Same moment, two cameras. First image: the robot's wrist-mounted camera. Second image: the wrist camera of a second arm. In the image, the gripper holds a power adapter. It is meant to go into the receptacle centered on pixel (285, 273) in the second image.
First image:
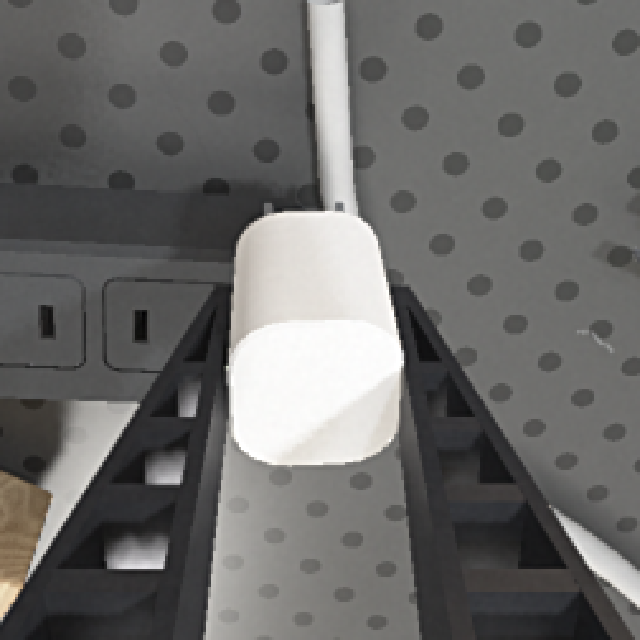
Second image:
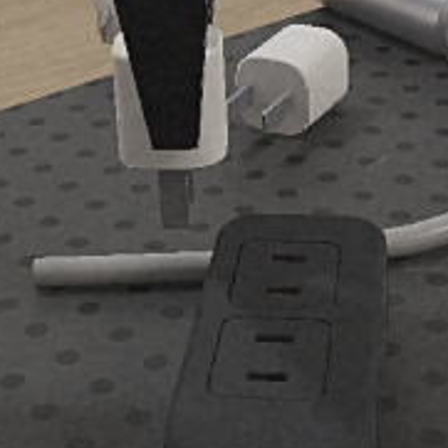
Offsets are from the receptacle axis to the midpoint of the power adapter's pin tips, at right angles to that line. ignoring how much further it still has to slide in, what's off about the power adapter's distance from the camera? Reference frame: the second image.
it's too far

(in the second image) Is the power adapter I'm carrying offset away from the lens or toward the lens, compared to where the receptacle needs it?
It's offset away from the lens.

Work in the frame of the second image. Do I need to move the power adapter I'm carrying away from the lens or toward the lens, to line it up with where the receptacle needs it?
I need to move it toward the lens.

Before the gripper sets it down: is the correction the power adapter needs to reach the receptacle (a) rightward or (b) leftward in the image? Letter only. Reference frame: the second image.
a

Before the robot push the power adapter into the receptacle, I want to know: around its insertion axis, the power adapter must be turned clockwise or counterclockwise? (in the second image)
Clockwise

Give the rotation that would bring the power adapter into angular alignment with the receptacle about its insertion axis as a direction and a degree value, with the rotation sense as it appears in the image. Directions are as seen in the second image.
clockwise 4 deg
